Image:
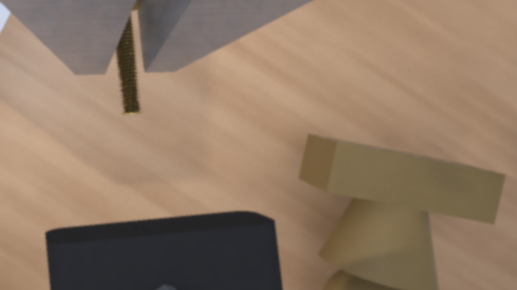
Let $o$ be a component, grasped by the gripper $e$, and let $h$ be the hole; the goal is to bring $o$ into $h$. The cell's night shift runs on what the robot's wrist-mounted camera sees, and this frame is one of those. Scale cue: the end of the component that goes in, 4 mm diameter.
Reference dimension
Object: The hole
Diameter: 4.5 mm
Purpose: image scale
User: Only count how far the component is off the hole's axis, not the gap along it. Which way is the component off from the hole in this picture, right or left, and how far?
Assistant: Left, 1.1 mm
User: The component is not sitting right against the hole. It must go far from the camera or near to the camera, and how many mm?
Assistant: Far from the camera, by 4.7 mm.
